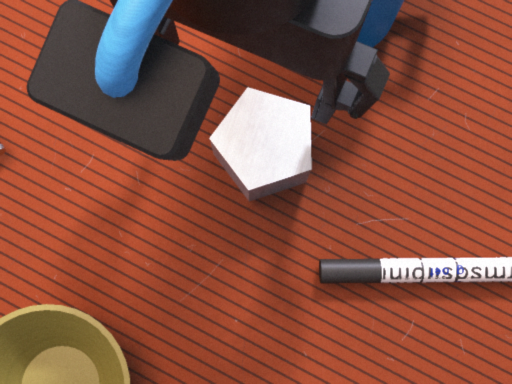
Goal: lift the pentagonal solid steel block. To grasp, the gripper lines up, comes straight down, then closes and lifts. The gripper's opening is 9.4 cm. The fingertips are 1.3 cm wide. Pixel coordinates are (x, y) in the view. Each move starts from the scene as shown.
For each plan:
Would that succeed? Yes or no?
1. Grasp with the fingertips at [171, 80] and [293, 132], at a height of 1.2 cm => No
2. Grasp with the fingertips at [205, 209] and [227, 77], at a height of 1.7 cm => No
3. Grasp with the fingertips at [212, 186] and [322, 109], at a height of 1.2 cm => Yes
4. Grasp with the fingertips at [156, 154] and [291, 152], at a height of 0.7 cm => No
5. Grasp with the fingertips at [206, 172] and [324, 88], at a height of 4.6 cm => No
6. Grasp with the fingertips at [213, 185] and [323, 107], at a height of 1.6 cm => Yes
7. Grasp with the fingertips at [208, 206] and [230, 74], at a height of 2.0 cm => No
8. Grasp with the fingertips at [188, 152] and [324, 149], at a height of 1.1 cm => Yes
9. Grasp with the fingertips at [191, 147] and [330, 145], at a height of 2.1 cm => Yes
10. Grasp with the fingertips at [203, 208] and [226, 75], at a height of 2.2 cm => No
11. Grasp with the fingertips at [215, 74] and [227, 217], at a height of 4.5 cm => No
